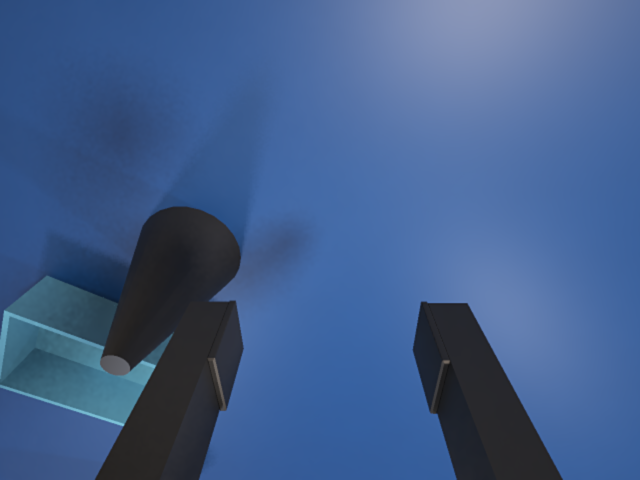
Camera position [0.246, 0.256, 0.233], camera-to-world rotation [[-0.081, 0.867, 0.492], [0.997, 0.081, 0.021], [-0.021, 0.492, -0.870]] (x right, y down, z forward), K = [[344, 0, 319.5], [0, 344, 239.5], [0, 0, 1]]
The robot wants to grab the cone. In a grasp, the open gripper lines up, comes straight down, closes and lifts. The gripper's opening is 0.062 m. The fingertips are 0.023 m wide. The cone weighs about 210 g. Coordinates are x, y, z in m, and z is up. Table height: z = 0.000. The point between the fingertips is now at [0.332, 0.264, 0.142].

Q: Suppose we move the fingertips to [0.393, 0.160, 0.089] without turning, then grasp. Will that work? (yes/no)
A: yes
